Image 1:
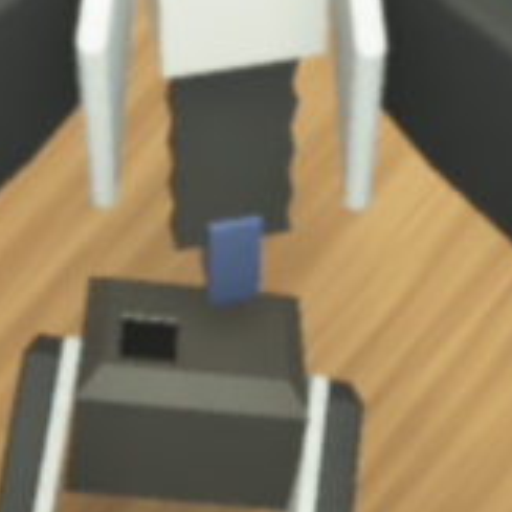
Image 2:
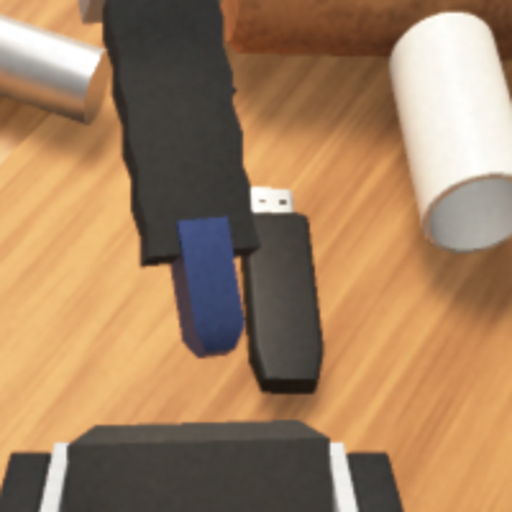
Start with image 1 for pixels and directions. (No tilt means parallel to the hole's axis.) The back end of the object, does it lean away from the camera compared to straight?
No

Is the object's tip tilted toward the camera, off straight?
No.

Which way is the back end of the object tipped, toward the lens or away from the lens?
Toward the lens

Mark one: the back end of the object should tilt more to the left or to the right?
right

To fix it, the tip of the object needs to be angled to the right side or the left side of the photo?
It needs to be angled to the left side.

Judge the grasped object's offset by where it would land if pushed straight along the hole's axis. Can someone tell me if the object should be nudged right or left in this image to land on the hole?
It should be nudged left.

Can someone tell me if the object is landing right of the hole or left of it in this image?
It's landing right of it.

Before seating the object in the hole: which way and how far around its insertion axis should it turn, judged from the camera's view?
clockwise 13°

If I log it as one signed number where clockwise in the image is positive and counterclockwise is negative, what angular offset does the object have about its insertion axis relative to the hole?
-13°

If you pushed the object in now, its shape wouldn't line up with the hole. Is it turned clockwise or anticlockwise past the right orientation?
It's turned anticlockwise past it.
